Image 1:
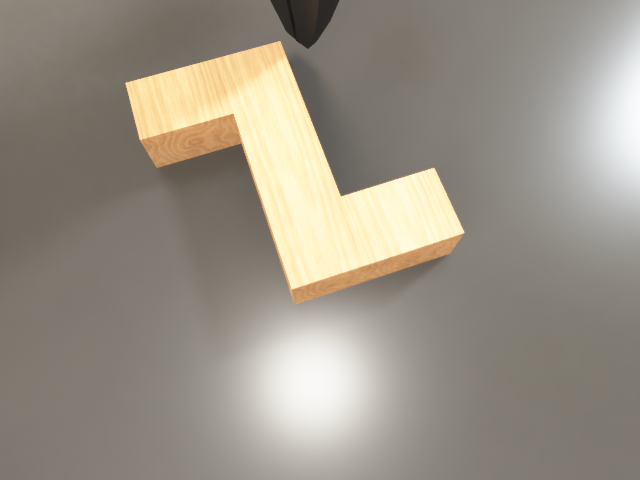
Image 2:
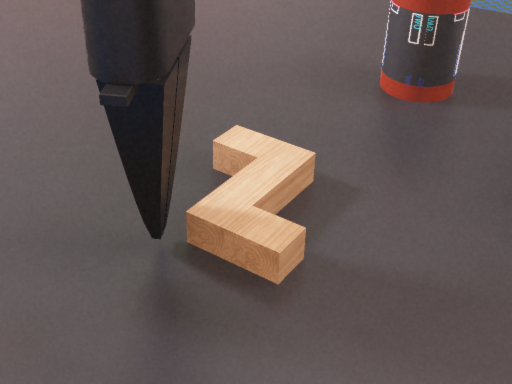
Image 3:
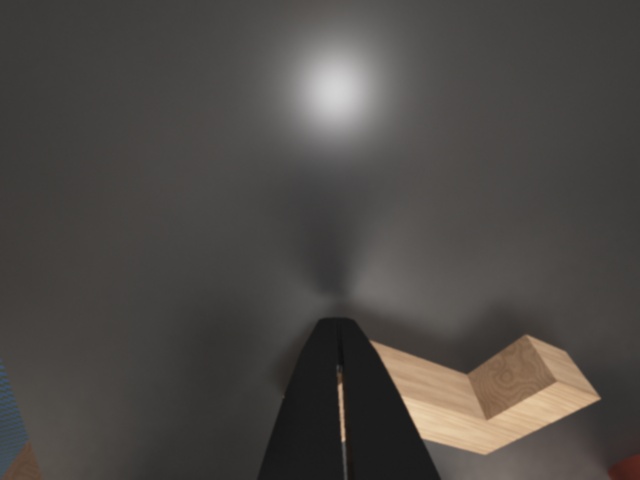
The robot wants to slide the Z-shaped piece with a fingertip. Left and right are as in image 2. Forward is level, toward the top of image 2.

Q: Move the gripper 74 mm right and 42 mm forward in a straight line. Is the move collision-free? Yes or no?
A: No
